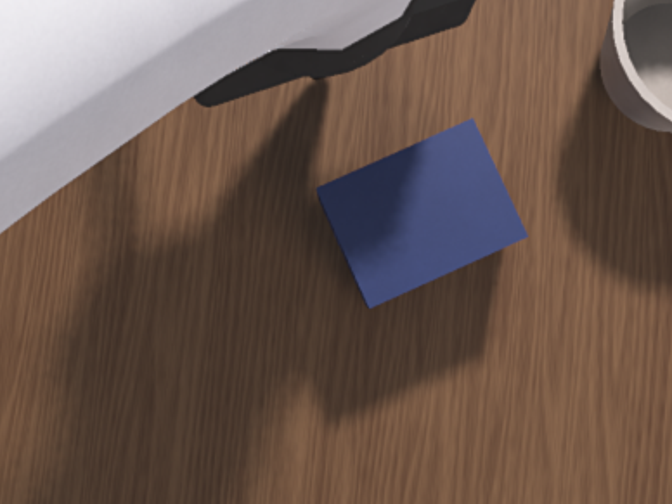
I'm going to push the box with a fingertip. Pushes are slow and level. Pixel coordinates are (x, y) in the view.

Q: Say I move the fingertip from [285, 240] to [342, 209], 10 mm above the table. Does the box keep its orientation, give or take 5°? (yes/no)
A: no
